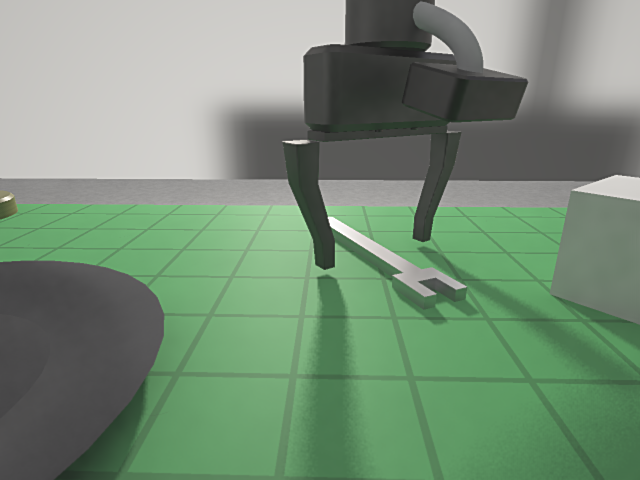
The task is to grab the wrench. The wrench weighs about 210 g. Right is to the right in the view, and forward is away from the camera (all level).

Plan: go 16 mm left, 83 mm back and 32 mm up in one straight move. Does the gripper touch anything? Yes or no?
No
